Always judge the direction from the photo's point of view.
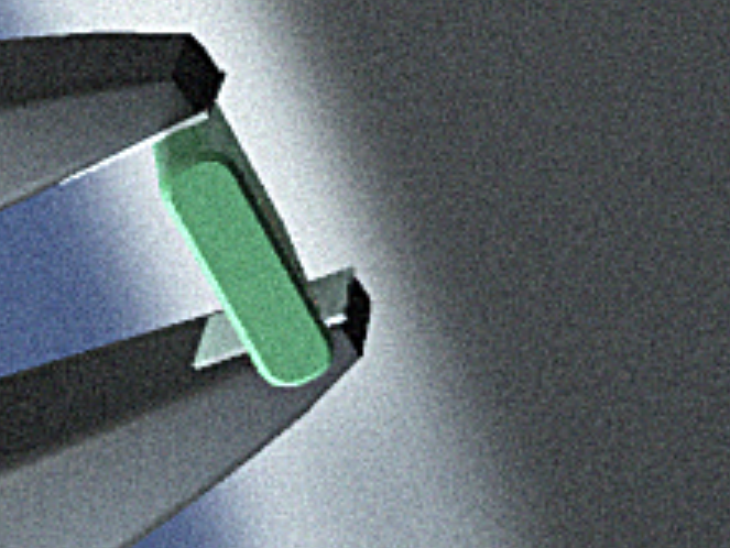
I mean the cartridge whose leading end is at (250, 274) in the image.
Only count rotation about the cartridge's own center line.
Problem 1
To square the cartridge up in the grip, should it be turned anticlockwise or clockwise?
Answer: anticlockwise
